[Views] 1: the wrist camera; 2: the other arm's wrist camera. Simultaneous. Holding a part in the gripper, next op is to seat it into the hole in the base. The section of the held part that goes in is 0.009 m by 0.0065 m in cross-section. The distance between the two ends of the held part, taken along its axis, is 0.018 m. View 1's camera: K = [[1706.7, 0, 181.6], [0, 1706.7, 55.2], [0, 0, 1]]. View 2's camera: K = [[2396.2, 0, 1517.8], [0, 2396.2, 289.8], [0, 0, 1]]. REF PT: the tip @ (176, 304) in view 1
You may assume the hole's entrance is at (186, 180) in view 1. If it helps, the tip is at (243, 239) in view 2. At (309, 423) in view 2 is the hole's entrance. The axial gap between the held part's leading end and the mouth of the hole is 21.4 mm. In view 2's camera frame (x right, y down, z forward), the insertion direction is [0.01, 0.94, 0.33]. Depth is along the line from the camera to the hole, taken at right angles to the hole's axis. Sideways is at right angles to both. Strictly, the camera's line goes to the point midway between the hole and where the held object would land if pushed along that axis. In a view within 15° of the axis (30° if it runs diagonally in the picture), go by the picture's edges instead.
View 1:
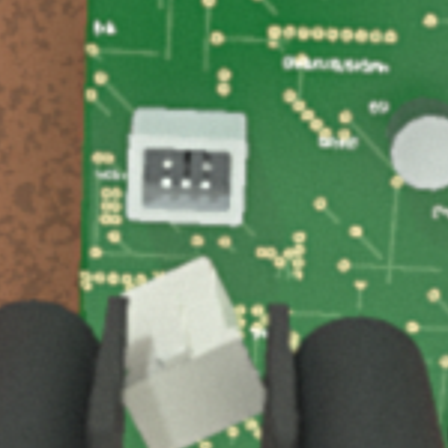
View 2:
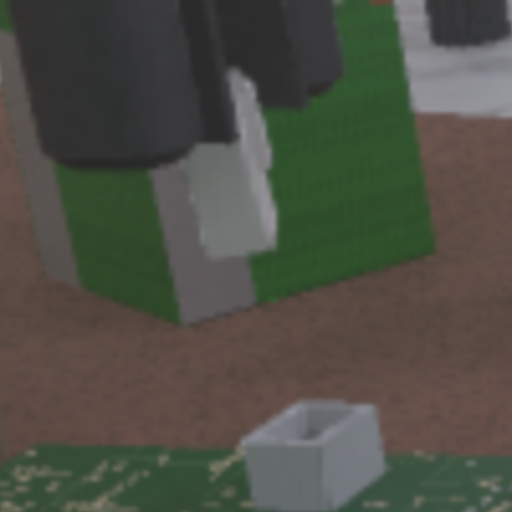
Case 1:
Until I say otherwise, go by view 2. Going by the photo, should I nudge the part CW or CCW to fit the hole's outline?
Nudge it 27° CW.
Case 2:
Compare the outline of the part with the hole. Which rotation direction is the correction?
Clockwise
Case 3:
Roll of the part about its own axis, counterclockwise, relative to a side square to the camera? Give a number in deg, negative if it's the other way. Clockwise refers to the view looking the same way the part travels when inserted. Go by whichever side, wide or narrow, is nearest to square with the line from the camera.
-9
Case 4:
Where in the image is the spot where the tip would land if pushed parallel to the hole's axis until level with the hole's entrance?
(279, 421)
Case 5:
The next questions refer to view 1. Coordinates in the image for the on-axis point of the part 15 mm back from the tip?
(193, 383)
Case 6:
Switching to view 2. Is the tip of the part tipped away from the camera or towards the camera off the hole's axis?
Away
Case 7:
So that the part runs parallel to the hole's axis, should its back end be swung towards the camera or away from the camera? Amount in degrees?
Away, 6 deg
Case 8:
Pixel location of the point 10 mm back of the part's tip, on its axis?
(219, 155)
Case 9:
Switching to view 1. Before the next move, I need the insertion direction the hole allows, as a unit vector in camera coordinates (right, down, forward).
[0.03, -0.30, 0.95]
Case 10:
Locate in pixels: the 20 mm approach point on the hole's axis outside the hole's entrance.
(179, 261)
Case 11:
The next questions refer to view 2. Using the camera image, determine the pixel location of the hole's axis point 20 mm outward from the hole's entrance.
(276, 252)
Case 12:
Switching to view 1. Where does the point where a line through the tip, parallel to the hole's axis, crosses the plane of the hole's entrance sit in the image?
(183, 212)
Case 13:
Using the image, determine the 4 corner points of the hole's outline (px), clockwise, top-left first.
(142, 146), (233, 151), (229, 213), (139, 208)
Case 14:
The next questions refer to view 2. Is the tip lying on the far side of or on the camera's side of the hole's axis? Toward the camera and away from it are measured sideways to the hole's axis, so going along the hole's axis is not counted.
Far side
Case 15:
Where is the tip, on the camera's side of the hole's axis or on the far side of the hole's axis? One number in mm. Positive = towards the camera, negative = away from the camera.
-2.1
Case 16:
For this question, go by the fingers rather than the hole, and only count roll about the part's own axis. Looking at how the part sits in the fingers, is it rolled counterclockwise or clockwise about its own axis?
Counterclockwise
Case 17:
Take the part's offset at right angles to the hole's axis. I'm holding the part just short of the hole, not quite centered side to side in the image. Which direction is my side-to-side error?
Leftward.
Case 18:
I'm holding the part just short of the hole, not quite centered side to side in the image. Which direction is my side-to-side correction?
Rightward.
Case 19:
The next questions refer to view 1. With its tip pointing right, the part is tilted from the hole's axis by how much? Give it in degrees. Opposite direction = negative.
-7
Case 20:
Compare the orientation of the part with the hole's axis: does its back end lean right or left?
Right
